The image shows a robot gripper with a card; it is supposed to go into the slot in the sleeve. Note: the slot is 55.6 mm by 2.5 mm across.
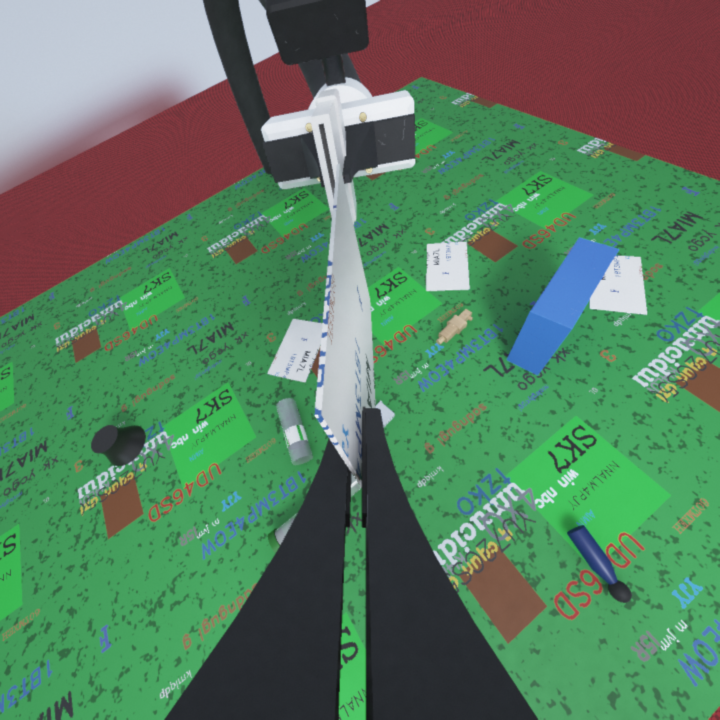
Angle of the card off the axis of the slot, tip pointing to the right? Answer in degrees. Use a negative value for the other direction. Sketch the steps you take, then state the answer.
Tip at (356, 243)
50 mm back along its center line: (357, 344)
If it were straight, that would be at (354, 336)
The difference has a component of 4.1 px to the right
At about 3.77 px/mm, that's 4.1 / 3.77 = 1.1 mm
Its rear end leans asin(1.1 / 50) = 1° that way, so its tip points to the left
Answer: -1
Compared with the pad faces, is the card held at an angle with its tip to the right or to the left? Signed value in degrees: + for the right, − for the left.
-1
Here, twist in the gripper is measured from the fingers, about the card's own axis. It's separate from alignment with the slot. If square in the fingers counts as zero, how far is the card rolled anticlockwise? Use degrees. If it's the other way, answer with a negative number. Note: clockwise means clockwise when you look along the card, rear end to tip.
13
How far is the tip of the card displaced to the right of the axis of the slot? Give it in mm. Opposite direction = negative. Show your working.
Tip at (356, 243), slot at (334, 191)
Gap along the axis ≈ 57.6 mm
Pushed straight in, it lands at (357, 187)
Its miss has a component of 22.4 px to the right
Scale that way ≈ 2.02 px/mm
Offset = 22.4 / 2.02 = 11.1 mm
Answer: 11.1
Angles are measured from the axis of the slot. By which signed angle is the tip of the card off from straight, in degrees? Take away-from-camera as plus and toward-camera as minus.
-3°
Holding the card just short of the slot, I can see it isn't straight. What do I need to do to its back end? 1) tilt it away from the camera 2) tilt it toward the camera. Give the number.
2
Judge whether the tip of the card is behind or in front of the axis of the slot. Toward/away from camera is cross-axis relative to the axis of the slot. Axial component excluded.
In front
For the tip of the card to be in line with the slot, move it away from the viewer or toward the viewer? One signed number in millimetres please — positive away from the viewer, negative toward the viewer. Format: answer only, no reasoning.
3.3
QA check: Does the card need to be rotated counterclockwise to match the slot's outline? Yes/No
No
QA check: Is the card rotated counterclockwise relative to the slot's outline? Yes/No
Yes
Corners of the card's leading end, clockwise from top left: (337, 168), (340, 168), (369, 297), (367, 297)
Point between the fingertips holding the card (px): (357, 413)
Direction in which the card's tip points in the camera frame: [-0.01, -0.78, 0.63]
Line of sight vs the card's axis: 30 deg
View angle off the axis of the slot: 19 deg
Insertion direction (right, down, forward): [0.00, -0.74, 0.68]
